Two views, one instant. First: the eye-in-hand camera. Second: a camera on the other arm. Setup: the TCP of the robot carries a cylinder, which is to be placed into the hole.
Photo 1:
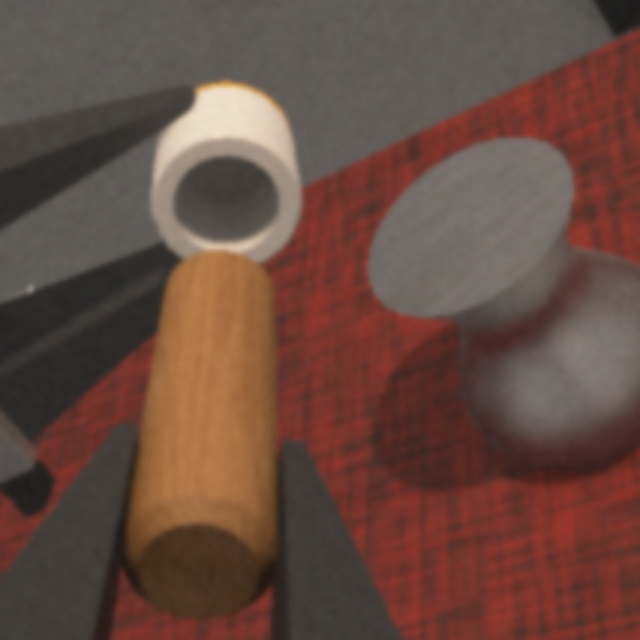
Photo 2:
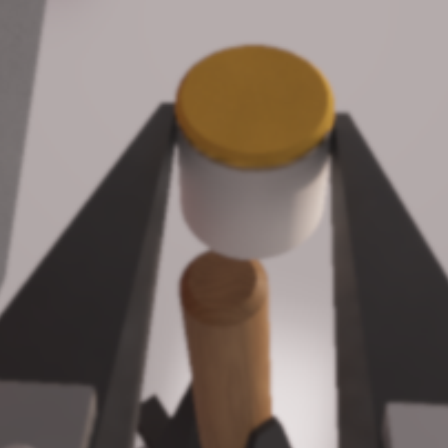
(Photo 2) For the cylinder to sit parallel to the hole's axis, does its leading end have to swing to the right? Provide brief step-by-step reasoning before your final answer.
Leading end at (222, 278)
50 mm back along its center line: (234, 414)
If it were straight, that would be at (223, 409)
The difference has a component of 12.0 px to the right
At about 4.78 px/mm, that's 12.0 / 4.78 = 2.5 mm
Its rear end leans asin(2.5 / 50) = 3° that way, so its leading end points to the left
Final answer: yes
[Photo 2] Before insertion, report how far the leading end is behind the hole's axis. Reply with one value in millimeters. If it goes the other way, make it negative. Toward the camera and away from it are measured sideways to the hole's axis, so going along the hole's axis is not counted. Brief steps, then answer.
Photo 2: leading end at (222, 278), hole at (251, 198)
Photo 1: leading end at (220, 293), hole at (226, 205)
Let g be the gap along the axis, d the offset away from photo 2's camera, and s the offset to the right in photo 2
s ≈ -4.6 mm
In photo 2 it looks 13.6 mm out along the axis: 0.59 g - 0.8 d - 0.02 s = 13.6
In photo 1 it looks -1.2 mm across the axis (right is positive): 0.87 d - 0.49 s = -1.2
Solving: g = 17.5 mm, d = -4.0 mm
Final answer: -4.0
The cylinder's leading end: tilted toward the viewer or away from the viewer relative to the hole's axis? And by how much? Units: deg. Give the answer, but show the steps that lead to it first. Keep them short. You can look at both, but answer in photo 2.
Leading end at (222, 278)
50 mm back along its center line: (234, 414)
If it were straight, that would be at (223, 409)
The difference has a component of 4.3 px toward the viewer
At about 4.8 px/mm, that's 4.3 / 4.8 = 0.9 mm
Its rear end leans asin(0.9 / 50) = 1° that way, so its leading end points away from the viewer
Final answer: away, 1 degree
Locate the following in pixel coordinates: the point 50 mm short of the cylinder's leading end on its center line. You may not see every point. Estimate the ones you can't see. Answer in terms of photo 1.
(203, 504)
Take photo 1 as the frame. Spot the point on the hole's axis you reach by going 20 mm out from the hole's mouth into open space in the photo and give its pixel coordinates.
(227, 264)
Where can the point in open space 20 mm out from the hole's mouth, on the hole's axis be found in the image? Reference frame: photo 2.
(249, 267)
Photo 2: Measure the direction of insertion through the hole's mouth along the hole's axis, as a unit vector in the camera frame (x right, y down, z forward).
[0.03, -0.75, -0.66]
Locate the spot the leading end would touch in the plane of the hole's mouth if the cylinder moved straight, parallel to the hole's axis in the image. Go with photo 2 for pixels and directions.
(222, 218)
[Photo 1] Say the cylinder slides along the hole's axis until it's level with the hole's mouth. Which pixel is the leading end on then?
(219, 239)
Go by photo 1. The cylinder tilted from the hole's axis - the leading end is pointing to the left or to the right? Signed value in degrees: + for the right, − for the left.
2
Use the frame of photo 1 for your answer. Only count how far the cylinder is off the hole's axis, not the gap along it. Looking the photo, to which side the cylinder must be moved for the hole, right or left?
Right
